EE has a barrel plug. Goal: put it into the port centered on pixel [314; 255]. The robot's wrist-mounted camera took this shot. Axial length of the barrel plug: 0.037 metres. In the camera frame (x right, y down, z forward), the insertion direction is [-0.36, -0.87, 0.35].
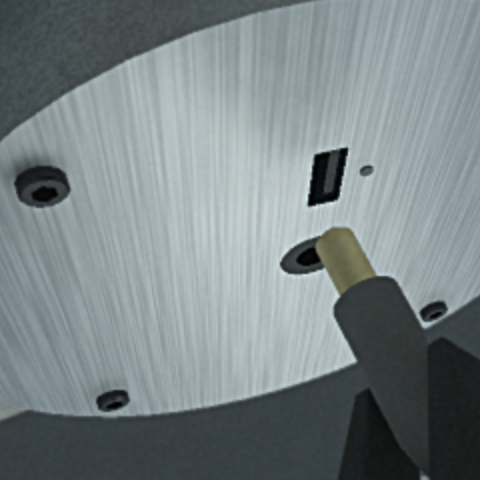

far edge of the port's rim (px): (317, 263)
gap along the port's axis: 8.7 mm
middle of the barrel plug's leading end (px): (332, 236)
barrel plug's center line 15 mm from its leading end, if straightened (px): (371, 334)
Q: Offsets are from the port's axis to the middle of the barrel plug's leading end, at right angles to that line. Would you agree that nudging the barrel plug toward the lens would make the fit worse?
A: Yes
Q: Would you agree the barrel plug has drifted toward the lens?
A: Yes
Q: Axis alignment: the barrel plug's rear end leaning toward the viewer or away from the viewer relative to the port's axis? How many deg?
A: 7° toward
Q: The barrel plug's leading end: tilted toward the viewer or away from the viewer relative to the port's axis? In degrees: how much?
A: 7° away
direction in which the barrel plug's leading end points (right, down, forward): [-0.42, -0.78, 0.46]
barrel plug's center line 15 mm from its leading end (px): (379, 324)
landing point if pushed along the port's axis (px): (310, 184)
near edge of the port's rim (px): (310, 247)
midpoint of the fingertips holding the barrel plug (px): (419, 376)
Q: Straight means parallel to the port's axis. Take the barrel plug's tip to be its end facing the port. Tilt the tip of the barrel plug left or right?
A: Right
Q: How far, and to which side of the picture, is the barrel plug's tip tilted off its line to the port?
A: 5° to the left
